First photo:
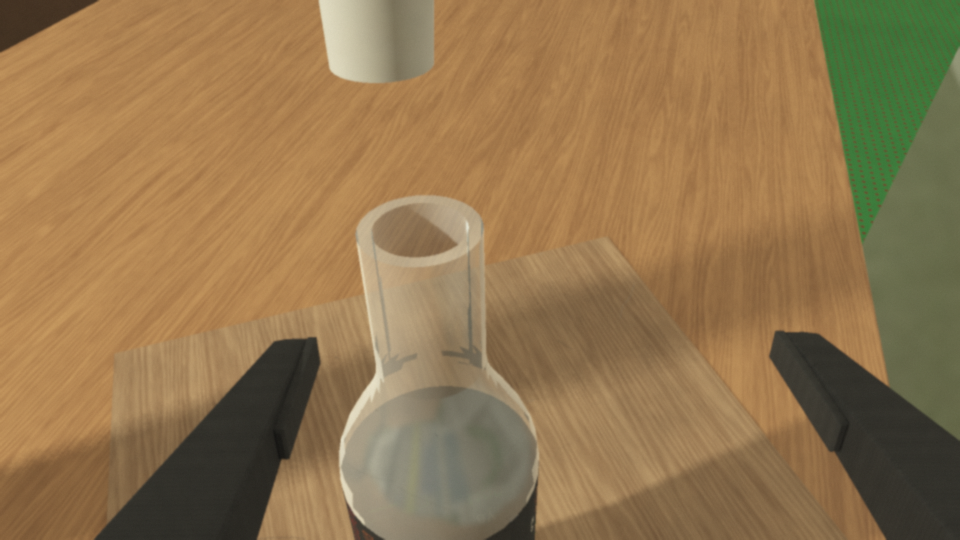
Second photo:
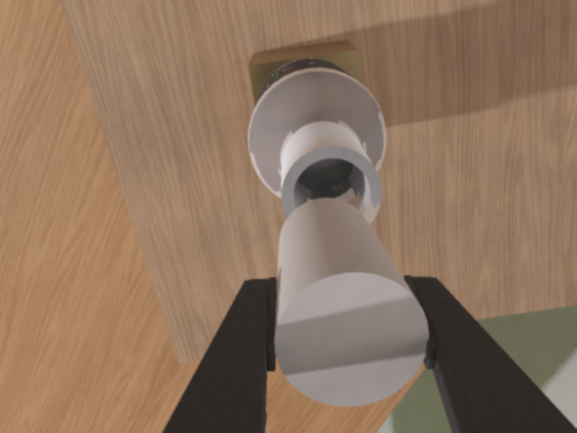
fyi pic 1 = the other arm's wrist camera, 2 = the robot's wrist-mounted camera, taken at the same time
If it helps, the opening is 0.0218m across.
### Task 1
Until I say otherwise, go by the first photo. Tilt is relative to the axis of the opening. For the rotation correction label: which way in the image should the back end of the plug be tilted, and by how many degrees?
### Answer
Left, 2°
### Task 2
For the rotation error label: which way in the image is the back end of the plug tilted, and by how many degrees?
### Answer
Right, 2°
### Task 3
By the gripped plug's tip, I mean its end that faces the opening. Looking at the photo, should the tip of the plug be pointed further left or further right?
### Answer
It should be pointed further right.
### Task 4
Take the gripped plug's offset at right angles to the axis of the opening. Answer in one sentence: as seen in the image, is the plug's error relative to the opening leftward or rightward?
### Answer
Its error is leftward.
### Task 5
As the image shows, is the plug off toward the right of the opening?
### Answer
No
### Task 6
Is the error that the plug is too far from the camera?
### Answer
Yes
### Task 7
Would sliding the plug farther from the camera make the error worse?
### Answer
Yes
